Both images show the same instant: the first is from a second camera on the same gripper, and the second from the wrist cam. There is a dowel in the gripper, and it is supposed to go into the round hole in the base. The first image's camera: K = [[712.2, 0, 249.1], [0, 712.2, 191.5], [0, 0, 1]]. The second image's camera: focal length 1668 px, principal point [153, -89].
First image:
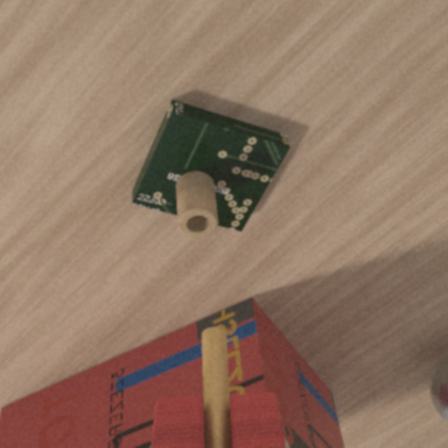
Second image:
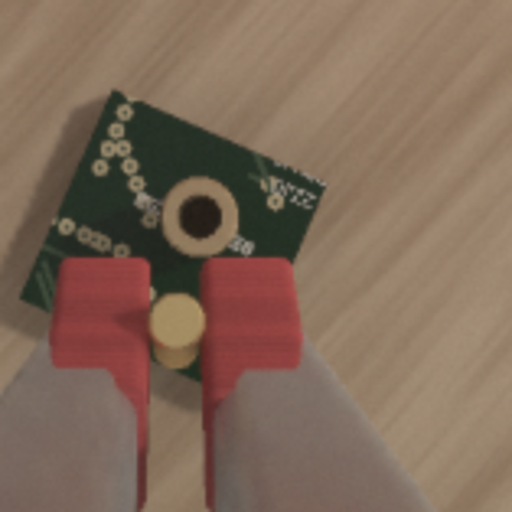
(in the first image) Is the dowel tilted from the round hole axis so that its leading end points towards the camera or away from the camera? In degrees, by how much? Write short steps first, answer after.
Leading end at [214, 332]
10 mm back along its center line: [216, 384]
If it were straight, that would be at [218, 380]
The difference has a component of 3.8 px away from the camera
At about 3.55 px/mm, that's 3.8 / 3.55 = 1.1 mm
Its tail end leans asin(1.1 / 10) = 6° that way, so its leading end points towards the camera
Final answer: 6° towards

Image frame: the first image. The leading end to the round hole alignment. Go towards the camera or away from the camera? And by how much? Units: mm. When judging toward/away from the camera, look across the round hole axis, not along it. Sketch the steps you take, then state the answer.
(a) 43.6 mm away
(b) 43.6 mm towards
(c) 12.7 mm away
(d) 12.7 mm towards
Leading end at [214, 332], round hole at [198, 224]
Gap along the axis ≈ 42.3 mm
Pushed straight in, it lands at [200, 181]
Its miss has a component of 42.0 px towards the camera
Scale that way ≈ 3.32 px/mm
Offset = 42.0 / 3.32 = 12.7 mm
Final answer: c

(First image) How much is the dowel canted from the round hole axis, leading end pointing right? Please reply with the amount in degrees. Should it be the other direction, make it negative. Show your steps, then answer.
Leading end at [214, 332]
10 mm back along its center line: [216, 384]
If it were straight, that would be at [218, 380]
The difference has a component of 2.6 px left
At about 6.02 px/mm, that's 2.6 / 6.02 = 0.4 mm
Its tail end leans asin(0.4 / 10) = 2° that way, so its leading end points right
Final answer: 2
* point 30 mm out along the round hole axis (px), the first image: [206, 325]
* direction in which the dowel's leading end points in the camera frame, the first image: [-0.07, -0.72, 0.69]
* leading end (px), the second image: [175, 345]
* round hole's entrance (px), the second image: [198, 216]
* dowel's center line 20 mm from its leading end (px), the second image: [175, 331]
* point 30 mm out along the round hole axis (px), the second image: [190, 210]
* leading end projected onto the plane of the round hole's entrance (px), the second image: [190, 325]
